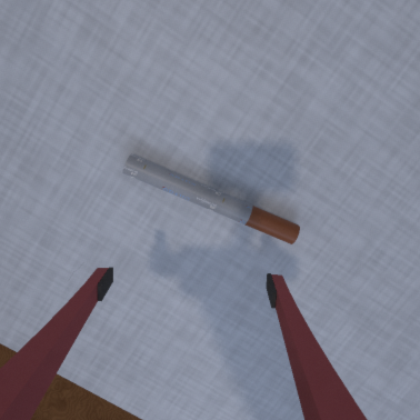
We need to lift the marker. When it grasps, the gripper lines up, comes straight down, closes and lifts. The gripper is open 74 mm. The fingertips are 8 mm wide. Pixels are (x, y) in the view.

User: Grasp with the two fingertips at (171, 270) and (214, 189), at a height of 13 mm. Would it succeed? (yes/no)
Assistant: no
